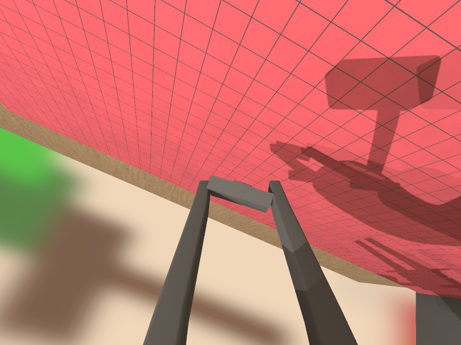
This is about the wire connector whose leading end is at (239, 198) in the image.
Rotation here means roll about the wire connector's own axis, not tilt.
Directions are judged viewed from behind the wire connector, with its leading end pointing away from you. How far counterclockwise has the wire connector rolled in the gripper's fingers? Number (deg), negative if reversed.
-19
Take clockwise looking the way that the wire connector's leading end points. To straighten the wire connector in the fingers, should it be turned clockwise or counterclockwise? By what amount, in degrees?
counterclockwise, 19 degrees
